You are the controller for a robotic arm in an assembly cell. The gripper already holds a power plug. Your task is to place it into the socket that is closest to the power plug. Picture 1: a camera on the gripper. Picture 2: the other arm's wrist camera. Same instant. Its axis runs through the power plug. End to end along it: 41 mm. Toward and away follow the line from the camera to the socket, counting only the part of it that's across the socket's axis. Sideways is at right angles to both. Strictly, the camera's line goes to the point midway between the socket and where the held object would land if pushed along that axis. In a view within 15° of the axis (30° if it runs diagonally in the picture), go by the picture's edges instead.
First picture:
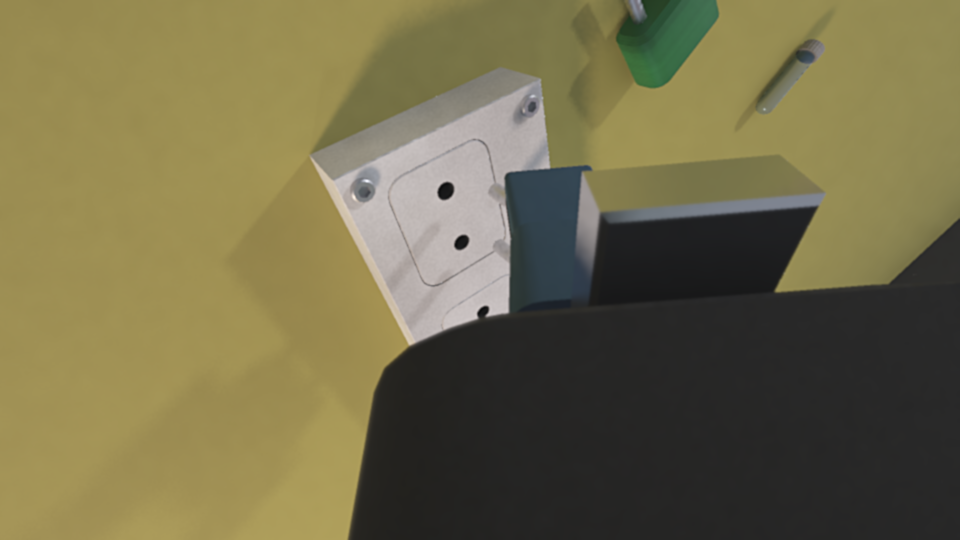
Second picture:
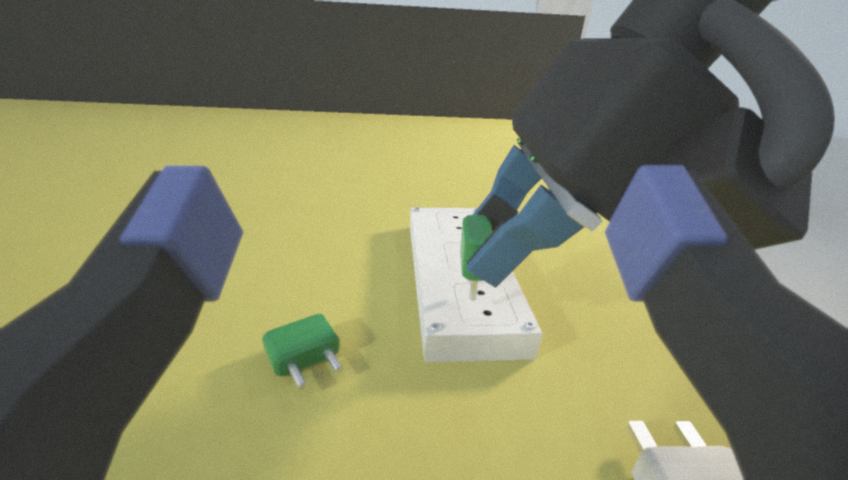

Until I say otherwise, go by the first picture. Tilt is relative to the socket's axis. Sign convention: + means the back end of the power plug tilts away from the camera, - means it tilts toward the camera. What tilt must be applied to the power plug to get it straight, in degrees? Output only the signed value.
-3
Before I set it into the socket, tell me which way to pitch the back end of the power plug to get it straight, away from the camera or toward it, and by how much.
Toward the camera by 3°
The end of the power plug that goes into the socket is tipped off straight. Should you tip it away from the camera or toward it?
away
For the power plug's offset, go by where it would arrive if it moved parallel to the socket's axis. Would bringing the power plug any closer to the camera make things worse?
No
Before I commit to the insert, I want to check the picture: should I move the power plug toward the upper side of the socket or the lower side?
Move it toward the lower side in the picture.
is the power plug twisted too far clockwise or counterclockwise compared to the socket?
clockwise
